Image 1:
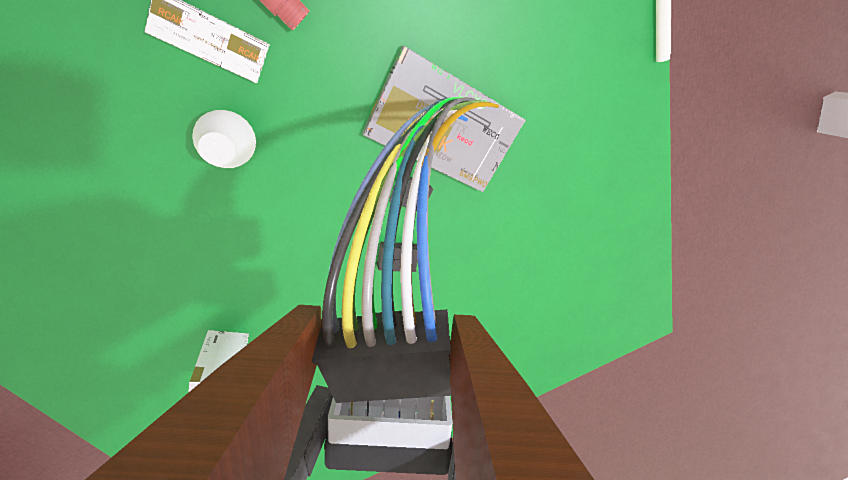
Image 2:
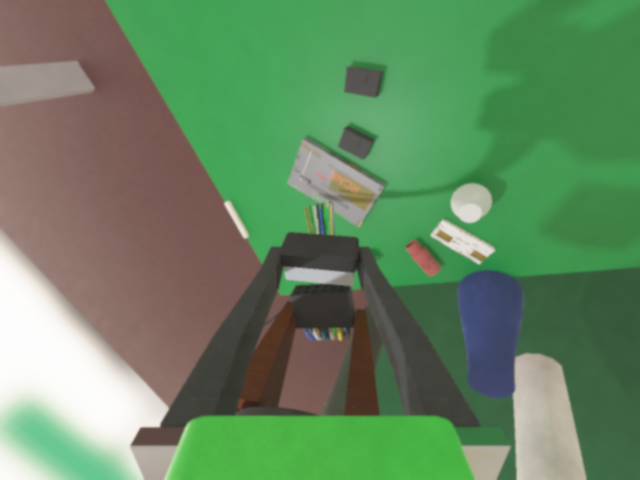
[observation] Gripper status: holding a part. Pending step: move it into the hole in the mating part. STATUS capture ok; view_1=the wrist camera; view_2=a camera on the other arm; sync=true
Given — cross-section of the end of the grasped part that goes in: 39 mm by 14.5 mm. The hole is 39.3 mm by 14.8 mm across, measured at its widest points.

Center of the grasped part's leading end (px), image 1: [395, 379]
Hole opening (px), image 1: [392, 401]
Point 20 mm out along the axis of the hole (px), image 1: [394, 357]
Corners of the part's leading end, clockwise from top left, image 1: [342, 364], [450, 357], [453, 396], [336, 403]
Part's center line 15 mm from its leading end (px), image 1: [388, 354]
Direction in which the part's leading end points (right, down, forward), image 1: [0.11, 0.77, 0.63]
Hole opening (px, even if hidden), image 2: [321, 272]
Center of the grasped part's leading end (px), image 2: [320, 288]
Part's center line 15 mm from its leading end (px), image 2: [323, 308]
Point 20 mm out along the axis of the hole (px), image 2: [322, 292]
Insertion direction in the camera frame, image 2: [-0.04, -0.78, -0.63]
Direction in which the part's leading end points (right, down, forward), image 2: [-0.17, -0.93, -0.33]
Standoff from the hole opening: 12.8 mm
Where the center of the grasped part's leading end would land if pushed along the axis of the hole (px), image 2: [319, 275]
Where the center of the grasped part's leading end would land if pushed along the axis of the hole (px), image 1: [393, 407]
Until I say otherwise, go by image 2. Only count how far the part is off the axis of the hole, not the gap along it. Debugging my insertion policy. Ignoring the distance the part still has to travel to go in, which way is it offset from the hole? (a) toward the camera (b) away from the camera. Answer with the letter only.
a
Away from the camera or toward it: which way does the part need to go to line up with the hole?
away
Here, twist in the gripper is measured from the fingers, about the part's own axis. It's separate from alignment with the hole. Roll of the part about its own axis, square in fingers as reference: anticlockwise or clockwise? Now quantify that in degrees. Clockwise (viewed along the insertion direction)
2° anticlockwise
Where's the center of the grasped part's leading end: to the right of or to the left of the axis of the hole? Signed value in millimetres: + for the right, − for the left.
-1.3
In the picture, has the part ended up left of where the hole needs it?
Yes
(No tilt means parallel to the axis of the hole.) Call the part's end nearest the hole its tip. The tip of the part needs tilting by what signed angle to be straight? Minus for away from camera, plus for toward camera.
+19°
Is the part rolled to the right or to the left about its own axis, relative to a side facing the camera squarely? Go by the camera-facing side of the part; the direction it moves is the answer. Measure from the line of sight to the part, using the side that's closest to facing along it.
Left
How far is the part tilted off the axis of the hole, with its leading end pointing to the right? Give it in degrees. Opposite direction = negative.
-6
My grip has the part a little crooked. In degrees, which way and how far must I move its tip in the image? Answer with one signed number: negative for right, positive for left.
-6°
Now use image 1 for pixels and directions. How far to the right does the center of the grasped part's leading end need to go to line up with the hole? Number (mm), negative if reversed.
-0.6
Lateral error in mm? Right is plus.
0.6 mm
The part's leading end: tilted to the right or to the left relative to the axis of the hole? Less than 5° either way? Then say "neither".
Right
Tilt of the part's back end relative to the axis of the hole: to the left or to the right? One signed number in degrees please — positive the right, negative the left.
-11
